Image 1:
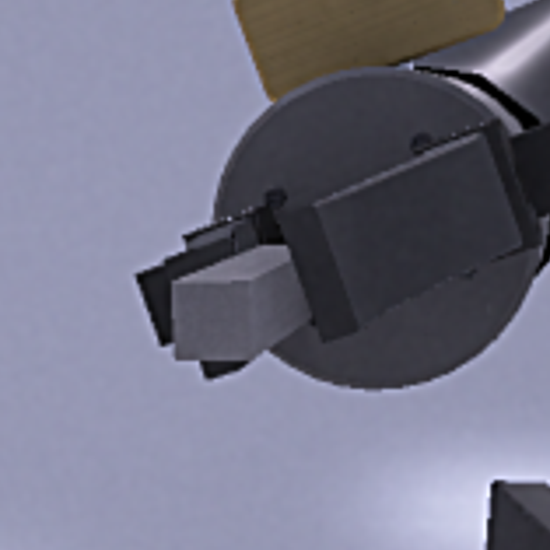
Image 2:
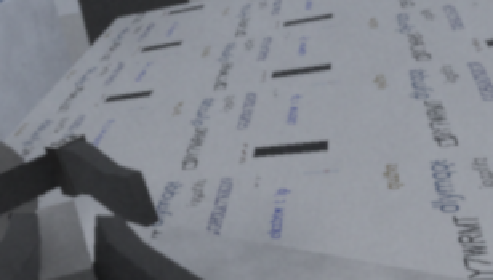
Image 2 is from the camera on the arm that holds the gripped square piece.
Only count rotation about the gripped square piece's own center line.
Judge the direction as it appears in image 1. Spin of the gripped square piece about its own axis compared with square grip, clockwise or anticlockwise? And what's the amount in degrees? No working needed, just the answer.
clockwise, 18°
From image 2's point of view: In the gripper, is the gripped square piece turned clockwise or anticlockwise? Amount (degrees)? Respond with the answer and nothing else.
anticlockwise, 18°
